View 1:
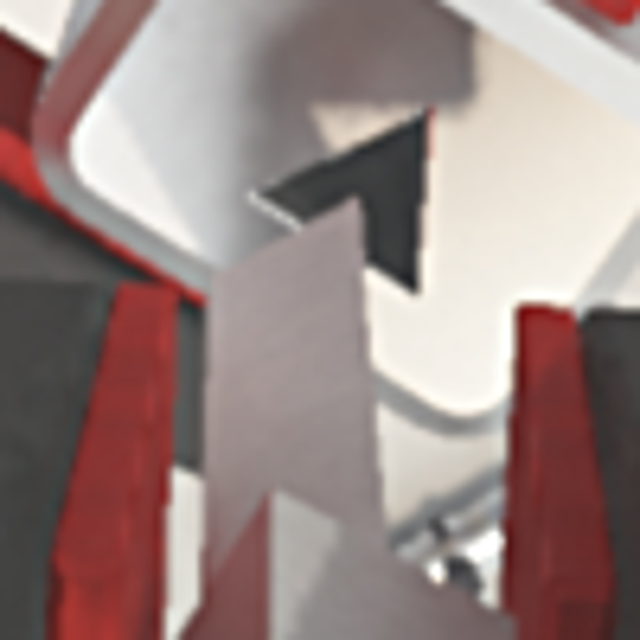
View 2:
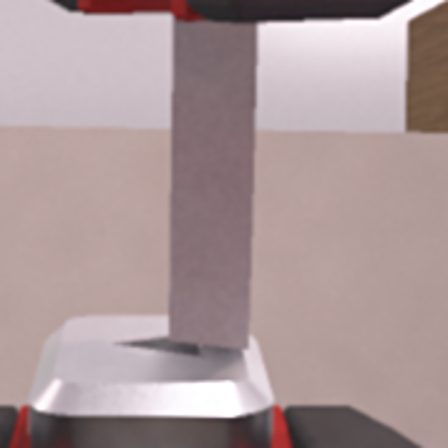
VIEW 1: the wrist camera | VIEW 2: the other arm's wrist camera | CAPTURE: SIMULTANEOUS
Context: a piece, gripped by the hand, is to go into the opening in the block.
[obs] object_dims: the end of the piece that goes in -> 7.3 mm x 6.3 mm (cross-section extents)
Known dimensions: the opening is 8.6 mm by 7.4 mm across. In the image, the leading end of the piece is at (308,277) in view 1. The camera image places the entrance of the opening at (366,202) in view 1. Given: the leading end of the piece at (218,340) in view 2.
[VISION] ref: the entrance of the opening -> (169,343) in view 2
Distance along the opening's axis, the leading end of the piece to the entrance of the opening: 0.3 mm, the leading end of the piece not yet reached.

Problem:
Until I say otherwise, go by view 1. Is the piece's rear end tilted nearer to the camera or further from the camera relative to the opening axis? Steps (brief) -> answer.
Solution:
If it were straight, the piece would be seen about 18° from end-on
It's seen about 19° from end-on
Its rear end leans 19 - 18 = 1° further from the camera, so its leading end points nearer to the camera
So: further
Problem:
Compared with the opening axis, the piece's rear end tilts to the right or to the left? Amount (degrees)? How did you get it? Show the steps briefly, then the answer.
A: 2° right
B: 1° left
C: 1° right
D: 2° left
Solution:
Leading end at (308,277)
30 mm back along its center line: (319,558)
If it were straight, that would be at (296,535)
The difference has a component of 23.9 px to the right
At about 28.4 px/mm, that's 23.9 / 28.4 = 0.8 mm
Its rear end leans asin(0.8 / 30) = 2° that way, so its leading end points to the left
So: A
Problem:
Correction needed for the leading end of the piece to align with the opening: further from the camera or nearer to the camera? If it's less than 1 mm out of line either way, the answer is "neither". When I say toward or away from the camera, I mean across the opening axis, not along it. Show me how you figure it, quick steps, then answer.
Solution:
View 1: leading end at (308,277), opening at (366,202)
View 2: leading end at (218,340), opening at (169,343)
Let g be the gap along the axis, d the offset away from view 1's camera, and s the offset to the right in view 1
s ≈ -2.4 mm
In view 1 it looks 3.2 mm out along the axis: 0.28 g + 0.96 d + 0.03 s = 3.2
In view 2 it looks 0.2 mm out along the axis: 0.97 g + 0.14 d + 0.21 s = 0.2
Solving: g = 0.2 mm, d = 3.3 mm
So: nearer
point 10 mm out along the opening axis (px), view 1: (367,272)
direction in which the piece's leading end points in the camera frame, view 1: [-0.03, -0.32, 0.95]
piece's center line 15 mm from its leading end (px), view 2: (223,158)
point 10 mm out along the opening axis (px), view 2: (170,224)
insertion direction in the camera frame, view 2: [0.00, 0.95, 0.33]
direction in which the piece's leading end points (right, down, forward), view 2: [-0.01, 0.96, 0.29]
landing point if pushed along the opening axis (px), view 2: (218,344)
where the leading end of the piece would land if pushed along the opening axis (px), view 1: (308,274)
